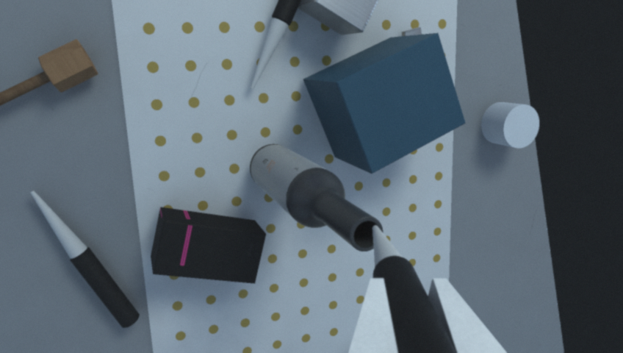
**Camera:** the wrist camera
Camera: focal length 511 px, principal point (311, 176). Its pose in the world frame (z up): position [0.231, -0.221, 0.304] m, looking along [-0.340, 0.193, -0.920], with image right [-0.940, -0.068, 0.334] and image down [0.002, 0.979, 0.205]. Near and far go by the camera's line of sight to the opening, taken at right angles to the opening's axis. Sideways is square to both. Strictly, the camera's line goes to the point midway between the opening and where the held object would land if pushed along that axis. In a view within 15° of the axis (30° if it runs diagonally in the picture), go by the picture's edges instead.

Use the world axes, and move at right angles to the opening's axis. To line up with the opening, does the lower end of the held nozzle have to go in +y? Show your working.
Move down in the image ≈ 3.7 mm, along [0.54, 0.84, 0.00]
Move away from the camera ≈ 3.5 mm, along [-0.84, 0.54, 0.00]
y: 3.7 × 0.84 + 3.5 × 0.54 = 5.0 mm
Answer: yes

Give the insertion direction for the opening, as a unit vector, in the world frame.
[0.00, 0.00, -1.00]

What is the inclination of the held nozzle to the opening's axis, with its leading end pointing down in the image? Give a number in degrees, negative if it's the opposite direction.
-11

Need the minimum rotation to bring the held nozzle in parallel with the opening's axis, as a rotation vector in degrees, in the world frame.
[1, -19, 0]

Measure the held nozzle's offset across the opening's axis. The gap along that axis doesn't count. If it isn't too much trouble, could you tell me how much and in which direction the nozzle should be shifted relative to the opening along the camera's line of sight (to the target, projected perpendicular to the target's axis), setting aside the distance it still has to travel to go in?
3.5 mm away from the camera

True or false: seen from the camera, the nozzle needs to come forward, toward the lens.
False

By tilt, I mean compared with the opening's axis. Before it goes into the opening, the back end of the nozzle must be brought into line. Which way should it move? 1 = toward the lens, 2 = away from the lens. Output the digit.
2

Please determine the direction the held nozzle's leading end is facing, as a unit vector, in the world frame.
[-0.33, -0.02, -0.94]
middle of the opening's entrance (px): (366, 234)
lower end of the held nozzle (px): (375, 228)
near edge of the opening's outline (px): (356, 227)
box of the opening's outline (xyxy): [353, 220, 379, 248]
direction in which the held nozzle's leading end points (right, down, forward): [0.00, -0.22, 0.98]
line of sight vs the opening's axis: 32°
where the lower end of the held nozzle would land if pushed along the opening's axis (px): (365, 221)
